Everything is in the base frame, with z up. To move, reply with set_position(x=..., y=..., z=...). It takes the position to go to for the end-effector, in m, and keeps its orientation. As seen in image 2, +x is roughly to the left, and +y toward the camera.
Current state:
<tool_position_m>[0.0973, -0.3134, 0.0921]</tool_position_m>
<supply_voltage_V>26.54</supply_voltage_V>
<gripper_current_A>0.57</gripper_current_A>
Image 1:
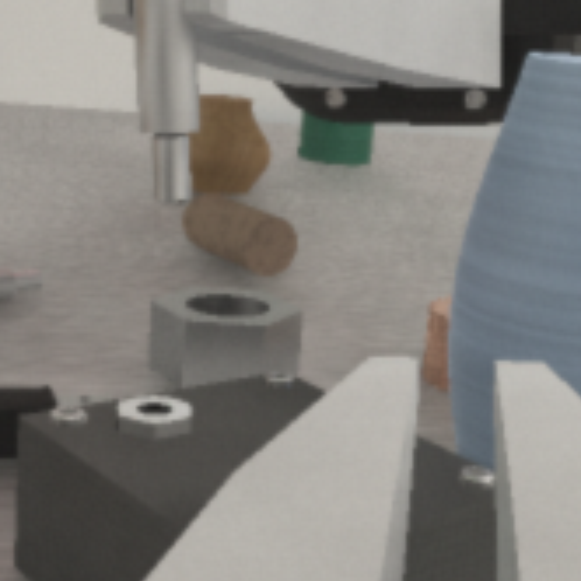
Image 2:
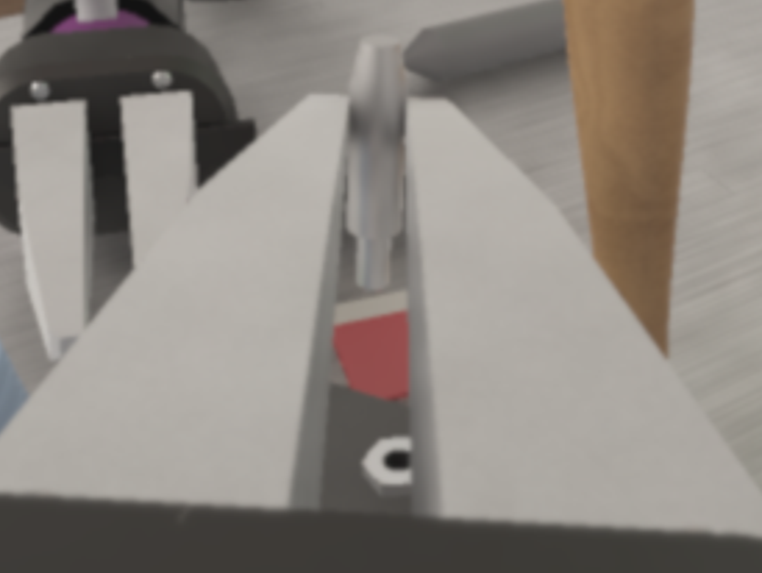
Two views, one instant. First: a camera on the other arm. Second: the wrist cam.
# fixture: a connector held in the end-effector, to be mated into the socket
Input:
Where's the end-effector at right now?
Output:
[0.0973, -0.3134, 0.0921]
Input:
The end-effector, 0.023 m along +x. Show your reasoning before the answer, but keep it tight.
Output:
Now at [0.0973, -0.3134, 0.0921]
Move by [0.0230, 0.0000, 0.0000]
x: 0.0973 + 0.0230 = 0.1203
y: -0.3134 + 0.0000 = -0.3134
z: 0.0921 + 0.0000 = 0.0921
Final answer: set_position(x=0.1203, y=-0.3134, z=0.0921)
